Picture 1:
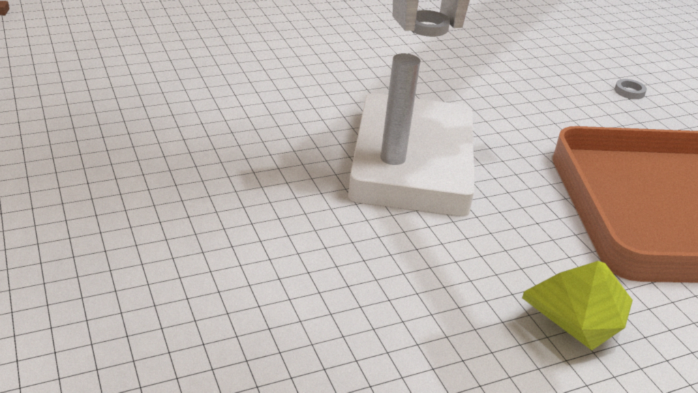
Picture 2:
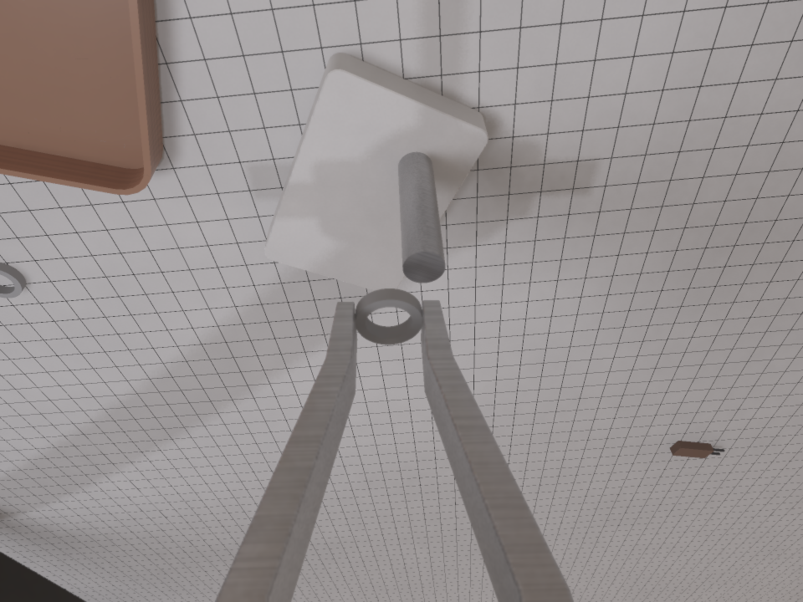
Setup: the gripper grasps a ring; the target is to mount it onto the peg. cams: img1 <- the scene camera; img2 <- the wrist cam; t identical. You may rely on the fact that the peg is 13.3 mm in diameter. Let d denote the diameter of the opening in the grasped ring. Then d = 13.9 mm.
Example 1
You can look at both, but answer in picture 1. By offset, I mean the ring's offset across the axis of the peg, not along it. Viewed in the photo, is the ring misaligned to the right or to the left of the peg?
Right
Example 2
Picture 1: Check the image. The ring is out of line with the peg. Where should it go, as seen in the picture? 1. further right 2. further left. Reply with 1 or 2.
2
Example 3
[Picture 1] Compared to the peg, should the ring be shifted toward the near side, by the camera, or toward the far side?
Toward the near side, 9.6 mm.
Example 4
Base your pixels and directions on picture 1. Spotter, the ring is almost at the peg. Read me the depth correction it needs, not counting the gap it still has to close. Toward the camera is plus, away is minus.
+9.6 mm
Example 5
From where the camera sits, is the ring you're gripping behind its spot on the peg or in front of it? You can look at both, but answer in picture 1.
Behind
